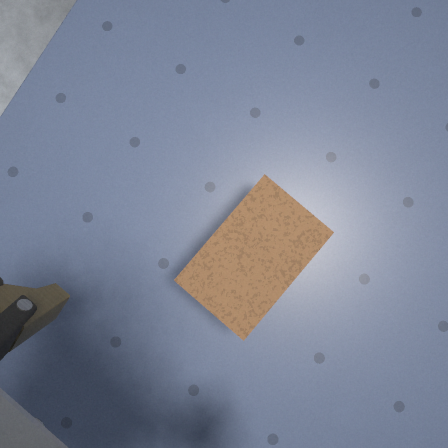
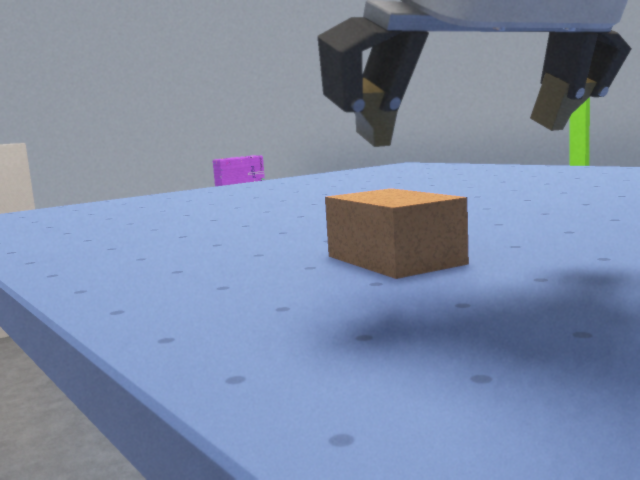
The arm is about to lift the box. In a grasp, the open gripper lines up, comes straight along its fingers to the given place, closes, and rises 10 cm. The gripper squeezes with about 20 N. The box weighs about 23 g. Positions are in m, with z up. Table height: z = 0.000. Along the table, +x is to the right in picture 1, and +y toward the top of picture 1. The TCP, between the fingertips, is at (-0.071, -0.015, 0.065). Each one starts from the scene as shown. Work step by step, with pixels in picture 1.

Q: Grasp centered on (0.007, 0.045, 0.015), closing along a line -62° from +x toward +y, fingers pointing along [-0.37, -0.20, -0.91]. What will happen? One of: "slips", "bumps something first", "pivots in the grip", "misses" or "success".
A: Open fingertips: (282, 156) and (361, 298)
Their height above the table: 0.015 m
Way in: clear.
The fingers overlap it by 0.013 m from their tips.
They meet a corner or a slope.
That's too steep for friction to hold.
Answer: slips

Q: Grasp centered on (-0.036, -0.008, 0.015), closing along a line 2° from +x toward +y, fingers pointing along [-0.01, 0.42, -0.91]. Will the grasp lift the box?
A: Open fingertips: (155, 332) and (320, 327)
Their height above the table: 0.015 m
Way in: clear.
The fingers overlap it by 0.016 m from their tips.
They meet a corner or a slope.
That's too steep for friction to hold.
Answer: No.

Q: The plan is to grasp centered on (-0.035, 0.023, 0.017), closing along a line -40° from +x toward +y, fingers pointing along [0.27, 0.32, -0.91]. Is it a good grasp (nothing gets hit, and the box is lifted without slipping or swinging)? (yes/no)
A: Open fingertips: (177, 216) and (304, 323)
Their height above the table: 0.017 m
Way in: clear.
The fingers overlap it by 0.021 m from their tips.
Width at the pads: 0.042 m
Once gripped, the pads press on it head-on.
Weight: about 23 g
Center of mass: (251, 255)
The pads can hold that.
Answer: yes
